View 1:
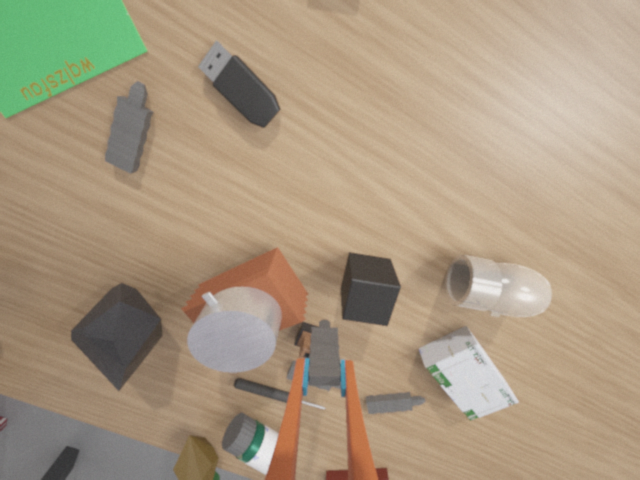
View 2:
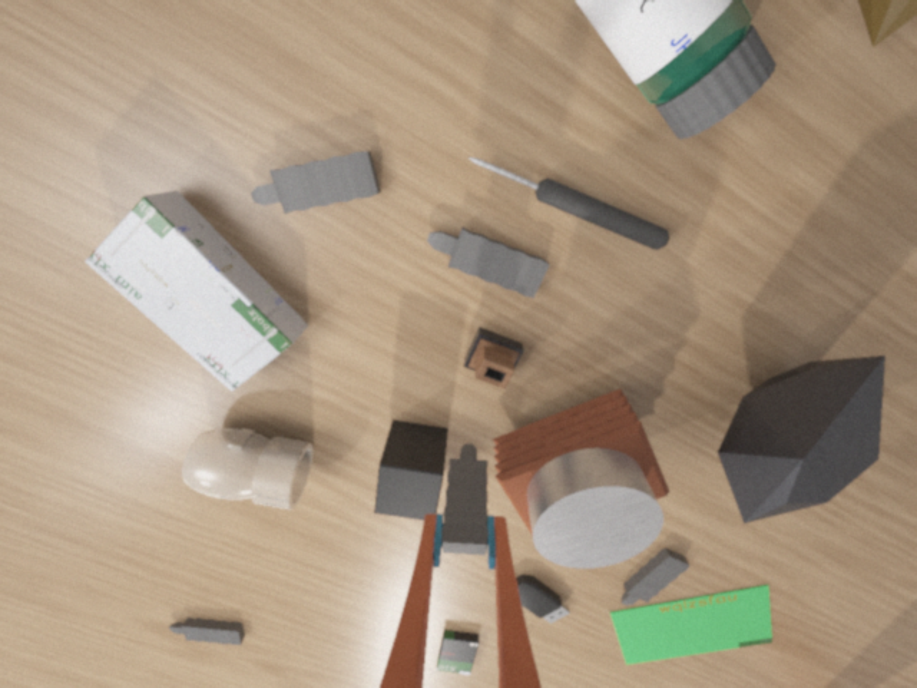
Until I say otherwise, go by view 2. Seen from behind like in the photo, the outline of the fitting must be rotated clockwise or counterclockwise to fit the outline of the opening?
clockwise
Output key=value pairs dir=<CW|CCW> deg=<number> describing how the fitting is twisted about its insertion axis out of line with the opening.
dir=CCW deg=21
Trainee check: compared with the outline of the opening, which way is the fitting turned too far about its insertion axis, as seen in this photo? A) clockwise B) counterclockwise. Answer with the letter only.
B
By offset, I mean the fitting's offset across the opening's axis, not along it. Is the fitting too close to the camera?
No.
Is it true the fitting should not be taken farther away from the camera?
Yes
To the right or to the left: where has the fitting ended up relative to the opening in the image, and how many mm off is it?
To the left, 11 mm
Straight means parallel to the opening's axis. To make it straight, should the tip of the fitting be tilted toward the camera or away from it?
The tip should be tilted 6° away from the camera.
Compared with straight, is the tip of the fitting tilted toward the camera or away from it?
The tip is tilted 6° toward the camera.
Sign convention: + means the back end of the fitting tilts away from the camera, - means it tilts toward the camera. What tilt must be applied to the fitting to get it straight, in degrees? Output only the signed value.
-6
